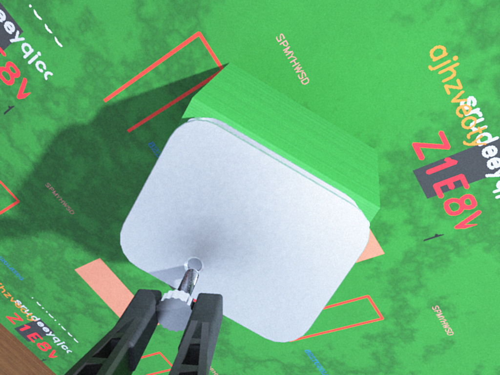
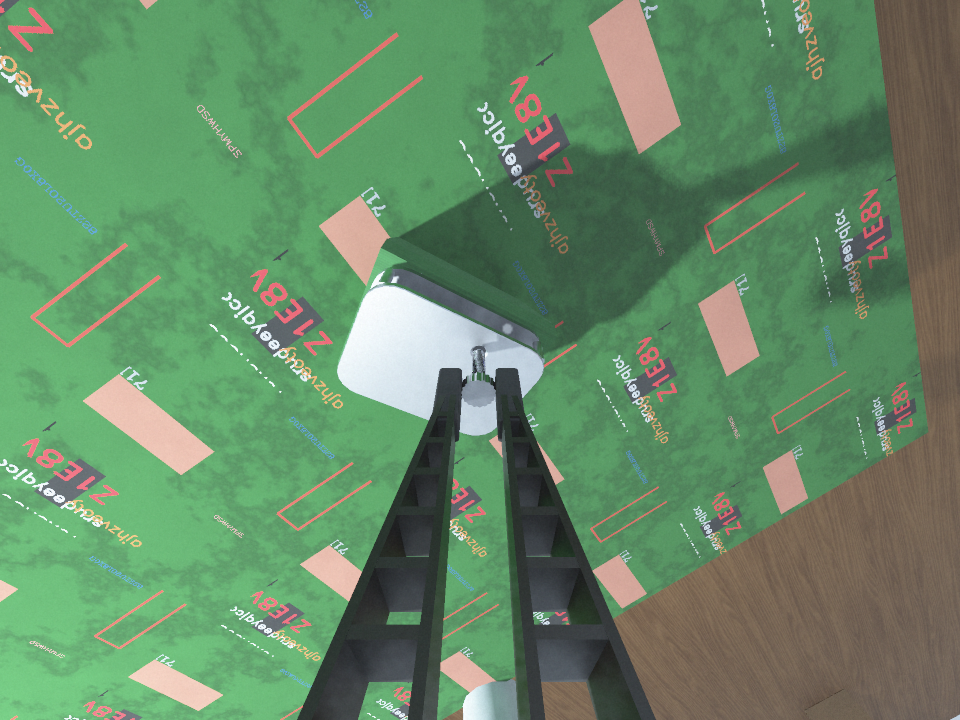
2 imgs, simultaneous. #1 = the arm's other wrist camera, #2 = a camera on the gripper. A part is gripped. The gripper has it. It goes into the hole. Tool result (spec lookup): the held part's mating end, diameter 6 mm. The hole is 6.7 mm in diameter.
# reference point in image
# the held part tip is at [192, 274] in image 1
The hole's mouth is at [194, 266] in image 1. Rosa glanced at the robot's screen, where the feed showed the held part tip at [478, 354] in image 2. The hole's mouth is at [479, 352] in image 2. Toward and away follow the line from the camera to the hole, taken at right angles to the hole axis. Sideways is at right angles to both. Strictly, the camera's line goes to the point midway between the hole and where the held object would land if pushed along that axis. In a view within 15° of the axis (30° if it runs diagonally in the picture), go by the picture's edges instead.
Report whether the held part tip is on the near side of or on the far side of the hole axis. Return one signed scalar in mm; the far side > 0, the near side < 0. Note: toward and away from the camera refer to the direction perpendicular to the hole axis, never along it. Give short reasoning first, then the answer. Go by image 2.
Image 2: leading end at [478, 354], hole at [479, 352]
Image 1: leading end at [192, 274], hole at [194, 266]
Let g be the gap along the axis, d the offset away from image 2's camera, and s the offset to the right in image 2
s ≈ -0.1 mm
In image 2 it looks 0.8 mm out along the axis: 0.61 g + 0.79 d = 0.8
In image 1 it looks 3.4 mm out along the axis: 0.43 g - 0.85 d + 0.32 s = 3.4
Solving: g = 4.0 mm, d = -2.0 mm
Answer: -2.0
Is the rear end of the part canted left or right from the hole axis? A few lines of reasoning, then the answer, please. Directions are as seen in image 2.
Leading end at [478, 354]
20 mm back along its center line: [478, 379]
If it were straight, that would be at [477, 382]
The difference has a component of 1.3 px right
At about 2.32 px/mm, that's 1.3 / 2.32 = 0.6 mm
Its rear end leans asin(0.6 / 20) = 2° that way, so its leading end points left
Answer: Right
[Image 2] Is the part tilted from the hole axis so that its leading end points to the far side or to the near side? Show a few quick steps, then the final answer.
If it were straight, the part would be seen about 38° from end-on
It's seen about 33° from end-on
Its rear end leans 38 - 33 = 5° to the near side, so its leading end points to the far side
Answer: Far side
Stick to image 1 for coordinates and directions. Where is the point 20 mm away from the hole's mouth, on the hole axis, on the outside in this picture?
[184, 286]
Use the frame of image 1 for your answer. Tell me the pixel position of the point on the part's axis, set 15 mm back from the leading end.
[184, 292]
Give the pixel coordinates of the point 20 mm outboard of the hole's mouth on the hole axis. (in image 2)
[477, 379]
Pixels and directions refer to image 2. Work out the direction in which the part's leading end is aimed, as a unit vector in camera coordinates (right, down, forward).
[0.00, -0.56, 0.83]
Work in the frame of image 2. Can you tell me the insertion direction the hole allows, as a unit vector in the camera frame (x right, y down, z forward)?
[0.03, -0.62, 0.78]
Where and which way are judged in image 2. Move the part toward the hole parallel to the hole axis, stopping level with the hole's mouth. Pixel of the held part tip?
[479, 349]
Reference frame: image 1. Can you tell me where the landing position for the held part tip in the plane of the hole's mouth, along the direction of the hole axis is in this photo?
[194, 270]
